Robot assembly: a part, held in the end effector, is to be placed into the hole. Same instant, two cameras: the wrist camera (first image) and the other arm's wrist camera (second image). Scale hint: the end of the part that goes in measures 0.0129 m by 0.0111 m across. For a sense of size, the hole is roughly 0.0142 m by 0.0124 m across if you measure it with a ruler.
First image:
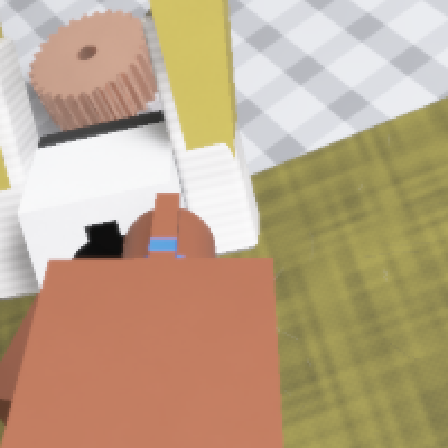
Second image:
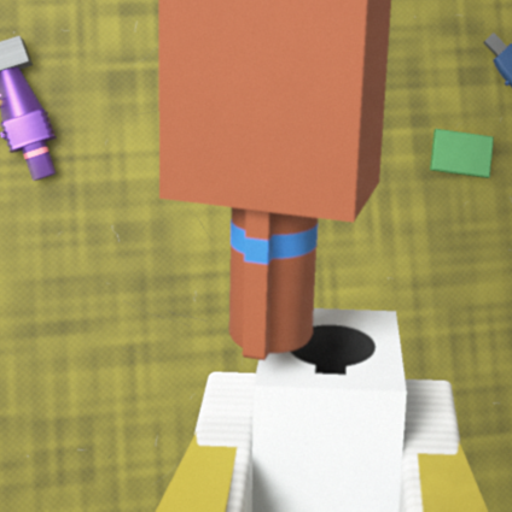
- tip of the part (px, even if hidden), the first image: [169, 246]
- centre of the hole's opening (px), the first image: [116, 279]
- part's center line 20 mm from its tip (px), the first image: [162, 327]
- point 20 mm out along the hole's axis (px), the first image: [105, 361]
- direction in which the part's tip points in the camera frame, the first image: [0.05, -0.34, 0.94]
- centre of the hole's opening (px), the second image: [331, 345]
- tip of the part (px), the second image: [270, 334]
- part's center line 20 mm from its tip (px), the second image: [275, 191]
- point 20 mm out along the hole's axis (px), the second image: [337, 210]
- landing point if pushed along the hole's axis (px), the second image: [270, 359]
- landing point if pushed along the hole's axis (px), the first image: [170, 232]

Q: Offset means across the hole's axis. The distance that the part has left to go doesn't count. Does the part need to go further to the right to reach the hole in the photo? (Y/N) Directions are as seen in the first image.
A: N

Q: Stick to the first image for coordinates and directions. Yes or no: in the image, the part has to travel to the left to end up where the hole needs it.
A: Yes

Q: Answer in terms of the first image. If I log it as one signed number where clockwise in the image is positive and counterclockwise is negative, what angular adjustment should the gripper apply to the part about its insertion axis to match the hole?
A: -12.1°

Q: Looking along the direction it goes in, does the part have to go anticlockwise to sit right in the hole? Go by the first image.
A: Yes

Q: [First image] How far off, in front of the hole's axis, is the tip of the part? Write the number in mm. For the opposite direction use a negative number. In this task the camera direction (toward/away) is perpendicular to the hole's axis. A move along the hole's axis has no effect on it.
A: 7.2

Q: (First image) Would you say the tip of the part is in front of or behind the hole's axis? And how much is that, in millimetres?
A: 7.2 mm in front

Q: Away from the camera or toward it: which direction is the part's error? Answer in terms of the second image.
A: Toward the camera.

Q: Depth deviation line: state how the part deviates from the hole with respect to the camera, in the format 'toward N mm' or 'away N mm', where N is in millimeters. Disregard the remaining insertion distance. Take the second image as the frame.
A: toward 4.4 mm
